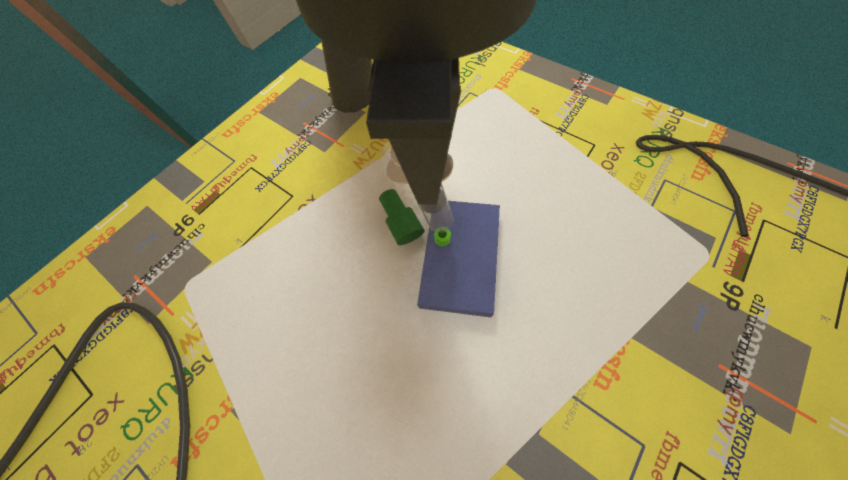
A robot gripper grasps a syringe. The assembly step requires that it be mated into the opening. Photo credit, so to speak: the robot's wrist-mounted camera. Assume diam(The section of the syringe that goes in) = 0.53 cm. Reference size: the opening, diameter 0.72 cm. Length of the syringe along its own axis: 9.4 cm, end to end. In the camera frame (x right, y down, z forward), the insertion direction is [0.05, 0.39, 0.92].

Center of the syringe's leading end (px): [444, 229]
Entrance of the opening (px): [442, 234]
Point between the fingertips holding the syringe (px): [427, 185]
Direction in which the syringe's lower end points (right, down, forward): [0.21, 0.40, 0.89]
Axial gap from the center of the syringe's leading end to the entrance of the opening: 3.2 mm
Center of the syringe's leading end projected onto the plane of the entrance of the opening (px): [444, 231]

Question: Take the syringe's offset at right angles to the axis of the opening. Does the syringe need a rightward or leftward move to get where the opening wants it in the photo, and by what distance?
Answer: Leftward, 1.6 mm

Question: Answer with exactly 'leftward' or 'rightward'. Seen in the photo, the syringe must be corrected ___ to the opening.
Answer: leftward

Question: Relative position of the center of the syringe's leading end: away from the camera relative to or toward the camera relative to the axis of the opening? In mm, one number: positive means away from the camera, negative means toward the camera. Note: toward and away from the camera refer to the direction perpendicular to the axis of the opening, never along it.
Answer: +2.1

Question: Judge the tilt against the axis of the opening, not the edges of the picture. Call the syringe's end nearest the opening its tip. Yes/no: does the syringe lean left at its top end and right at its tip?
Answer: yes

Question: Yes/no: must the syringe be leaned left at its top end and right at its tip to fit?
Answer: no
